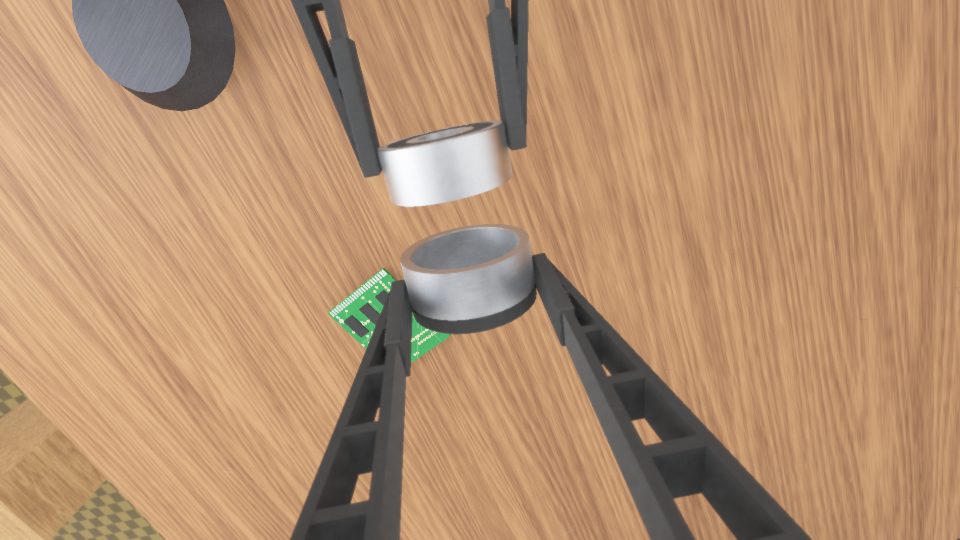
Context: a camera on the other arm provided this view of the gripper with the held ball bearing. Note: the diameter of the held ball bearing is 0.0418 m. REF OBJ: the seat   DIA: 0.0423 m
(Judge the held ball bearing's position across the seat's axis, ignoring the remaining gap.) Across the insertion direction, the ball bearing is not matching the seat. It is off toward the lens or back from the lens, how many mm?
Toward the lens, 16 mm.
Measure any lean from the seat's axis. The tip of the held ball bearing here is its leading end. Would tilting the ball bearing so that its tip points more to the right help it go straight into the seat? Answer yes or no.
no
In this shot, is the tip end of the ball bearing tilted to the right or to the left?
It's tilted to the right.
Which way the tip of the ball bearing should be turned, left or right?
It should be turned to the left.
